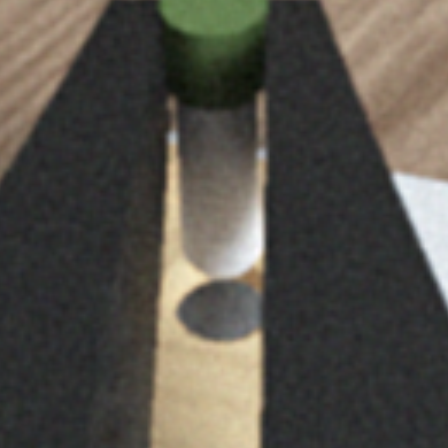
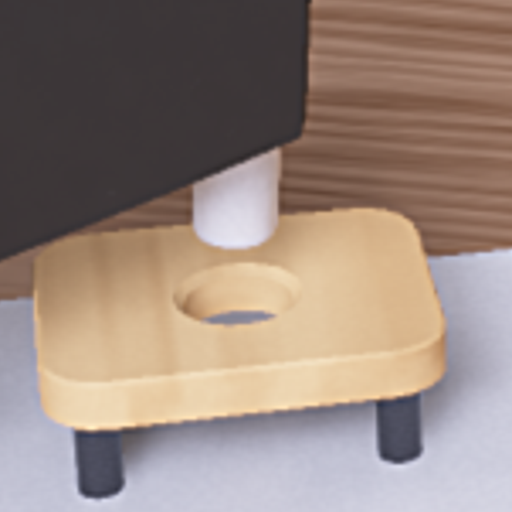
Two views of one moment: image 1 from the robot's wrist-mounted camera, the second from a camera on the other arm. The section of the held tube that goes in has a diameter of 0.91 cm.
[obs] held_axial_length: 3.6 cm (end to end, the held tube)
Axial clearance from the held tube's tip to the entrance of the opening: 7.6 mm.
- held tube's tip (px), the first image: [220, 250]
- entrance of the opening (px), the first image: [221, 292]
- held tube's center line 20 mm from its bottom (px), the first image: [217, 118]
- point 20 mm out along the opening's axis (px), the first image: [219, 177]
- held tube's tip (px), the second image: [234, 231]
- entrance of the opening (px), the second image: [238, 293]
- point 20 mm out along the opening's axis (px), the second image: [229, 127]
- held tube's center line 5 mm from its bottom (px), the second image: [235, 189]
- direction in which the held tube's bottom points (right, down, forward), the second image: [-0.09, 0.93, 0.35]
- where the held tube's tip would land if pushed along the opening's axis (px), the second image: [238, 293]
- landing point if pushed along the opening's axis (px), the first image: [221, 292]

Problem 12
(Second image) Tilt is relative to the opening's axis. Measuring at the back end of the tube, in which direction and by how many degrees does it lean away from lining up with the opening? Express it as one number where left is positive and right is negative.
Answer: -4.2°

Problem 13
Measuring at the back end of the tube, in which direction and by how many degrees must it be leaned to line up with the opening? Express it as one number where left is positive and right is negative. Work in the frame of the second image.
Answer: +4.2°

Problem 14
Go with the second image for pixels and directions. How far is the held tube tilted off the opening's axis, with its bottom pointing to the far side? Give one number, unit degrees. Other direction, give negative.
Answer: -1.9

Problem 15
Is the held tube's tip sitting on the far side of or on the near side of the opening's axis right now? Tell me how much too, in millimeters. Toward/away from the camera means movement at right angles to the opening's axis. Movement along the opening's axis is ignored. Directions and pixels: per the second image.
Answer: 0.0 mm

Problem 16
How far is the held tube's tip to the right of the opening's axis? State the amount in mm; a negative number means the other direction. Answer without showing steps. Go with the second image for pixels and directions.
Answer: 0.0

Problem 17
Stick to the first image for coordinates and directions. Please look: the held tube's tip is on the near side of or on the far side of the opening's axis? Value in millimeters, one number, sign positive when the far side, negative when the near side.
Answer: 0.0

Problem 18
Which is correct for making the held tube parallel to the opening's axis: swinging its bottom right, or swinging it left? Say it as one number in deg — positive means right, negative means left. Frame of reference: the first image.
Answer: -0.4
